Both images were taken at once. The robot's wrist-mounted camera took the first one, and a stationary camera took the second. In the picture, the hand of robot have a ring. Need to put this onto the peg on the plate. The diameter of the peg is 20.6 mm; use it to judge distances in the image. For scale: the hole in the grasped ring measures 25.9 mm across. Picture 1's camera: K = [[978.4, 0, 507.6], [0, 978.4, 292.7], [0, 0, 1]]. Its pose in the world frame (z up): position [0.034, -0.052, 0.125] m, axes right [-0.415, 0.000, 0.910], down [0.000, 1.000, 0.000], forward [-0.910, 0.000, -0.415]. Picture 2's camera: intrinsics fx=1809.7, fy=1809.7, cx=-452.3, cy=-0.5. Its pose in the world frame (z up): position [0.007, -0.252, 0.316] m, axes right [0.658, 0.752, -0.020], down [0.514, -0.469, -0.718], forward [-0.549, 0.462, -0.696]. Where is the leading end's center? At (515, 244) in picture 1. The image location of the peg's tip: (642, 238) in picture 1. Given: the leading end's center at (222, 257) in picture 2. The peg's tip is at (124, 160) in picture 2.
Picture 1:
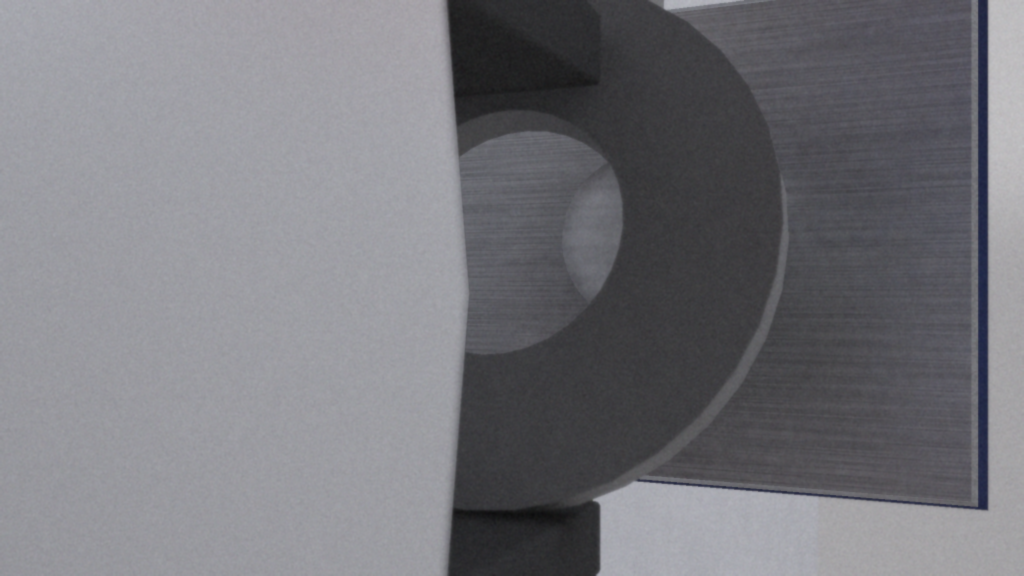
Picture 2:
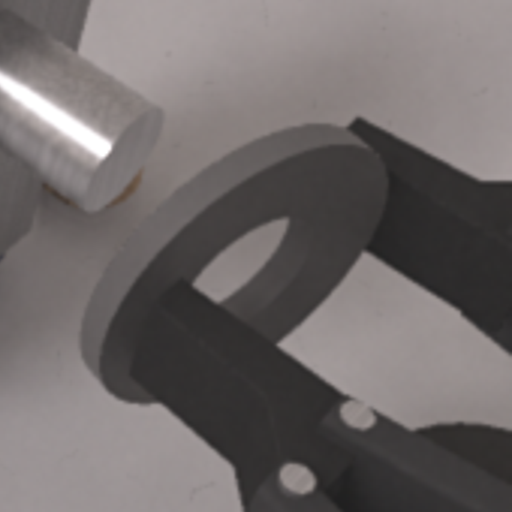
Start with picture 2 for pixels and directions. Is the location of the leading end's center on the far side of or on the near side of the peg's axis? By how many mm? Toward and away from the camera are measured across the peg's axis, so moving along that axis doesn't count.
6.9 mm to the far side
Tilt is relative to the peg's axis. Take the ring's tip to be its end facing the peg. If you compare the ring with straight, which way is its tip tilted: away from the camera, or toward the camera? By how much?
Away from the camera, 13 degrees
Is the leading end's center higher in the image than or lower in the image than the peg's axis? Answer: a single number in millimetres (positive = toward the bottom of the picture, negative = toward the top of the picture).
4.0
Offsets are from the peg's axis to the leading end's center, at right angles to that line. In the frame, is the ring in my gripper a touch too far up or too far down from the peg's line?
down
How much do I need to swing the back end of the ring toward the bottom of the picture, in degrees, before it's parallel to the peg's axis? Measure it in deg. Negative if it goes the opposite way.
-10
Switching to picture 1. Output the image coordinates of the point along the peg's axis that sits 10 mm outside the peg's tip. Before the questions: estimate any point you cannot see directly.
(615, 233)
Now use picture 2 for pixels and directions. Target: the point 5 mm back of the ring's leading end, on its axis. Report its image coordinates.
(244, 279)
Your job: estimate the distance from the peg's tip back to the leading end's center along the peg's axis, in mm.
19.7
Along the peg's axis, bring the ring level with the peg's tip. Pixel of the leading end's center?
(120, 186)
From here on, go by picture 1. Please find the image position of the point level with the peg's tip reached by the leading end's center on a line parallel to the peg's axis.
(580, 251)
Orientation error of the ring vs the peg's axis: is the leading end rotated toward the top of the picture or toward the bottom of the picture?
down
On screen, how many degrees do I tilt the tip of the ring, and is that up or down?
16°, up
